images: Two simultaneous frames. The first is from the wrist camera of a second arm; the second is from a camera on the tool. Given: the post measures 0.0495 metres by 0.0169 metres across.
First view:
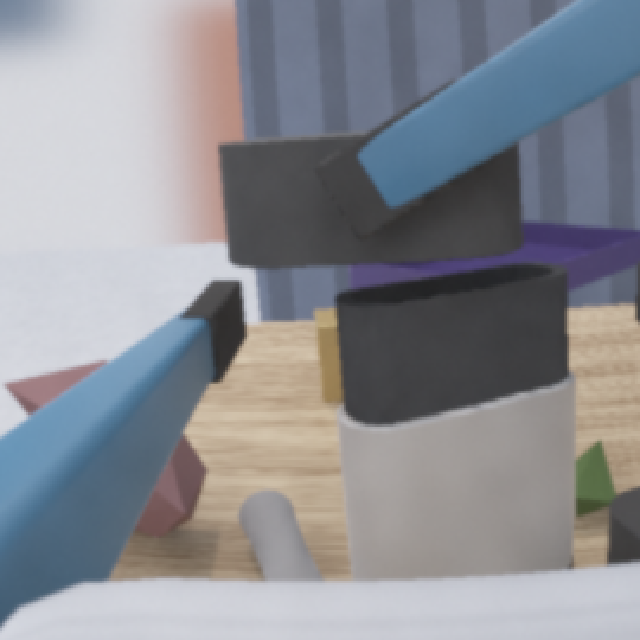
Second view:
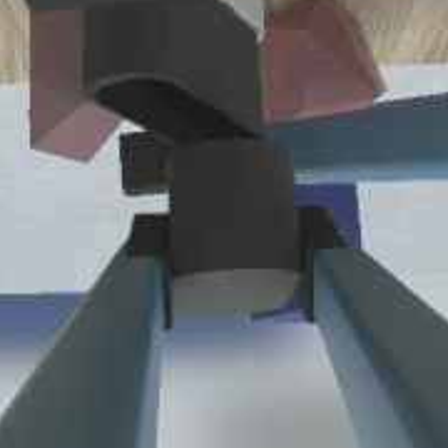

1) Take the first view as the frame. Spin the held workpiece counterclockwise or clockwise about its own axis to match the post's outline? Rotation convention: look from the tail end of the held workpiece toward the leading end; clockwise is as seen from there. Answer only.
counterclockwise

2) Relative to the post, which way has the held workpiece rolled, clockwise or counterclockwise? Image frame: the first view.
clockwise

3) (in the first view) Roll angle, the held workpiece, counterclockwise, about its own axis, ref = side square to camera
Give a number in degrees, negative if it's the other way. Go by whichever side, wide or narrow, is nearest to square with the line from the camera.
-6

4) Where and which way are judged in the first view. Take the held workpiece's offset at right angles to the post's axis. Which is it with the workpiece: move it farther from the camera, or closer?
Move it farther from the camera, 7.6 mm.

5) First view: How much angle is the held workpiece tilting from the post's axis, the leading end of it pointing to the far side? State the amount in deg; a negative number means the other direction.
0

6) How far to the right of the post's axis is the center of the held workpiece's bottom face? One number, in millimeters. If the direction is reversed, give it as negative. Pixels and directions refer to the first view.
-15.2

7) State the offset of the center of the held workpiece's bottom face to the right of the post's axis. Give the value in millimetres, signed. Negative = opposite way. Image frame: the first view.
-15.2

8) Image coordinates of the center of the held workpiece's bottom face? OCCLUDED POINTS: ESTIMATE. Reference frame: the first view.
(374, 252)

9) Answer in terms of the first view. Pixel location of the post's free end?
(455, 282)

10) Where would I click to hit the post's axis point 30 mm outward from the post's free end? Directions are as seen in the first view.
(447, 130)

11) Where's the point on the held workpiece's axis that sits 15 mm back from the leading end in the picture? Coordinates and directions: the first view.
(369, 172)

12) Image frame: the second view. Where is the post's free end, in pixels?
(181, 119)

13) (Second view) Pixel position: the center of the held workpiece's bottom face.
(227, 183)

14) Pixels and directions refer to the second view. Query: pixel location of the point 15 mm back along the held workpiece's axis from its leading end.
(231, 257)

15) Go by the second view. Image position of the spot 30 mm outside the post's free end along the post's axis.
(188, 280)

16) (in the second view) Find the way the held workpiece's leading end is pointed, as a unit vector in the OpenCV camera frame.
[-0.04, -0.95, 0.31]

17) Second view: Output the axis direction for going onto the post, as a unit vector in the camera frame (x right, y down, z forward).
[-0.04, -0.95, 0.31]

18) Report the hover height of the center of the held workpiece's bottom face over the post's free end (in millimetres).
8.4 mm

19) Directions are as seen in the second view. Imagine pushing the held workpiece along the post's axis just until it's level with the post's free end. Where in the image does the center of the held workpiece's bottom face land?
(225, 143)

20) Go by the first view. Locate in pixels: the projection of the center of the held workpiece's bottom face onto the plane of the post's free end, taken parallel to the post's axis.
(377, 296)

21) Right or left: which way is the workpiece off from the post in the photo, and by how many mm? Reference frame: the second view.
Right, 8.2 mm

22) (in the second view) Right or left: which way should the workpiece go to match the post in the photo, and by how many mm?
Left, 8.2 mm

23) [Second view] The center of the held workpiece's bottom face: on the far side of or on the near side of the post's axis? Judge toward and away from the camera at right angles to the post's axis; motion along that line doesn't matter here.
far side

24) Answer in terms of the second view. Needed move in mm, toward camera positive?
14.9 mm
